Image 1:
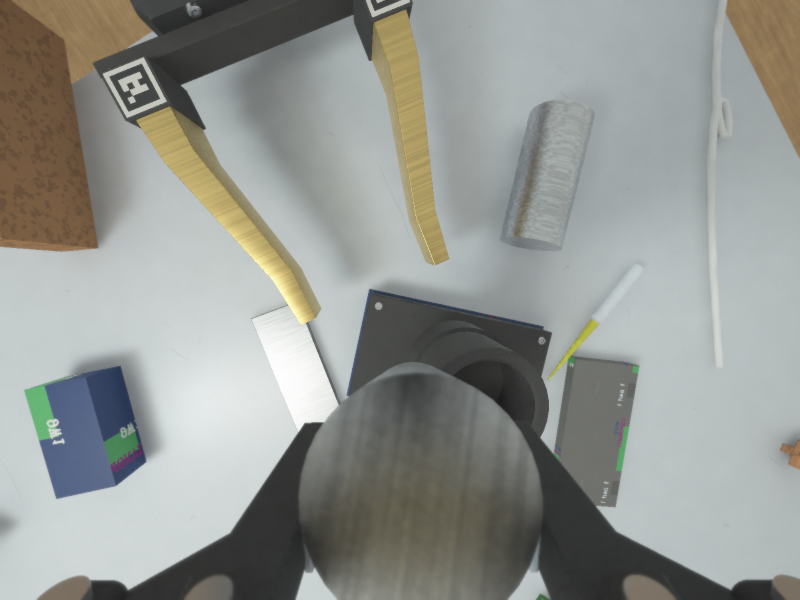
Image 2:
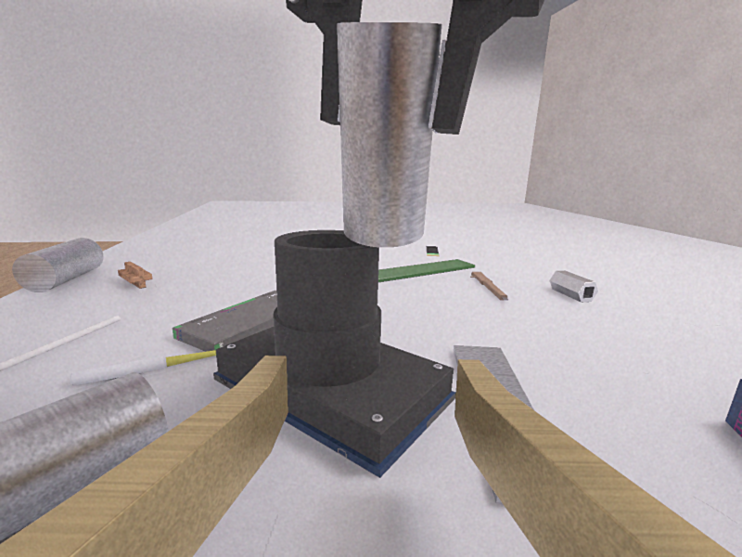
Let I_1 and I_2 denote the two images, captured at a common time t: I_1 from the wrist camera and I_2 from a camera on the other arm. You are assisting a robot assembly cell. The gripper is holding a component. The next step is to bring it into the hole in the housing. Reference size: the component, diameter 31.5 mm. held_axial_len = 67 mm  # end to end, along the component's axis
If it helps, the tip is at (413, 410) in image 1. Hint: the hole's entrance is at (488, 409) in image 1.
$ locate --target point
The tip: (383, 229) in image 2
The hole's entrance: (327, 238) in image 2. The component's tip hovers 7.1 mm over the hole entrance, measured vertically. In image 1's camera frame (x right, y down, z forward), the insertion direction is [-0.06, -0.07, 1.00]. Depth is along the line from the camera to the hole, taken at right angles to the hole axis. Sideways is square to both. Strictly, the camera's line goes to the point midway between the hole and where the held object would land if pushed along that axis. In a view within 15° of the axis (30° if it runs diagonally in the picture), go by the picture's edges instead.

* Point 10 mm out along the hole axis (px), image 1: (498, 422)
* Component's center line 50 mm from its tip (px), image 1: (416, 456)
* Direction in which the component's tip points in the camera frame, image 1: [0.03, 0.16, 0.99]
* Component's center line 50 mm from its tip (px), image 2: (387, 87)
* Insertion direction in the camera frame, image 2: [-0.02, 0.95, 0.31]
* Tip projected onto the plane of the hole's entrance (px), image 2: (383, 247)
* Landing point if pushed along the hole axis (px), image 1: (411, 402)
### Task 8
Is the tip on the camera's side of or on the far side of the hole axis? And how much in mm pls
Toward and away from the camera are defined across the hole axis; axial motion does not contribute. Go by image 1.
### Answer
Camera's side, 16.0 mm
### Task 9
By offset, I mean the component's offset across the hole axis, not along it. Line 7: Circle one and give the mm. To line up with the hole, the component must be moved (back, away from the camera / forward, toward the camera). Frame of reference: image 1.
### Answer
Back, away from the camera, 16.0 mm
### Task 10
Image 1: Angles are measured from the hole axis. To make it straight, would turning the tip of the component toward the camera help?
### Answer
Yes
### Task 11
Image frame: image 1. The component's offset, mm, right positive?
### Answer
-22.7 mm
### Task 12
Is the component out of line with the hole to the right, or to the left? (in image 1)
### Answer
left
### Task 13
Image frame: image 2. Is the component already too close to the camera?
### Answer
Yes
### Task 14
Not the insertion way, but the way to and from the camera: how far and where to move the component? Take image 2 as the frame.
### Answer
15.4 mm farther from the camera
